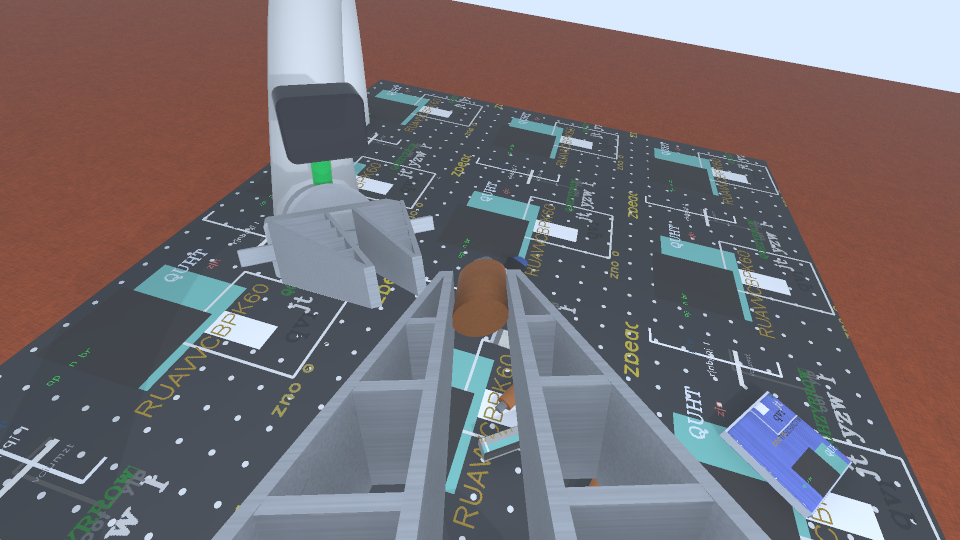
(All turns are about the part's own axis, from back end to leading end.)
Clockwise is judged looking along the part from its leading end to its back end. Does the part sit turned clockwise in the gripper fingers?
Yes
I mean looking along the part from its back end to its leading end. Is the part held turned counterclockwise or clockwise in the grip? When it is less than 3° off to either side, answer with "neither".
Counterclockwise
